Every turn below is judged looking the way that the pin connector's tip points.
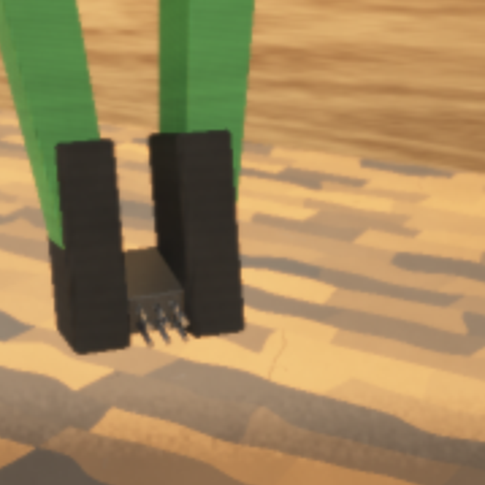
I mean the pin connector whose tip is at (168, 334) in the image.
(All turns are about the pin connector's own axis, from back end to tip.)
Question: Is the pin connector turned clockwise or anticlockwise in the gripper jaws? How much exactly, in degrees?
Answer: Clockwise, 1 degree
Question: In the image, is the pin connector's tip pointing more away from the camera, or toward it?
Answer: Toward
